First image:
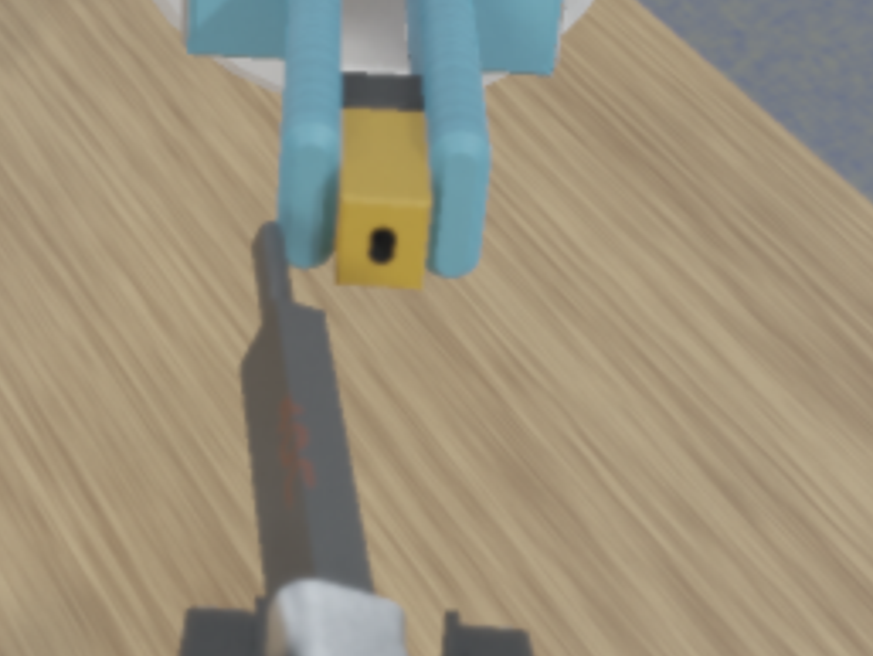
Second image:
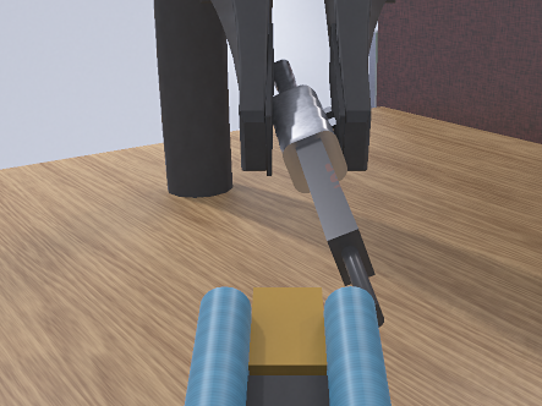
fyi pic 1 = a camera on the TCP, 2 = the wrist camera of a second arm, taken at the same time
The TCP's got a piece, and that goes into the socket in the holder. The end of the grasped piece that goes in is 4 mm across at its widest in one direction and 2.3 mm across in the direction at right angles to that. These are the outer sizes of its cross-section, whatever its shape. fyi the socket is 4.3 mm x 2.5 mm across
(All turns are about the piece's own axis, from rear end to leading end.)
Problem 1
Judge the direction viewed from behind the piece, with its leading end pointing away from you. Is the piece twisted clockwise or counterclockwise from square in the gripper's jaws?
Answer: Clockwise
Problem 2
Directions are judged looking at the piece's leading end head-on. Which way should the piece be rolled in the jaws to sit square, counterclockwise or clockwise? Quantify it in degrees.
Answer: Clockwise, 20°
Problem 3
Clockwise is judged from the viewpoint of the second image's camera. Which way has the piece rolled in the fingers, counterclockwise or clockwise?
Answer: Counterclockwise
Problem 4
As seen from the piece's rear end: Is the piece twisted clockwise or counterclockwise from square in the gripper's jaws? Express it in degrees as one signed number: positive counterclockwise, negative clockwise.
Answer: -20
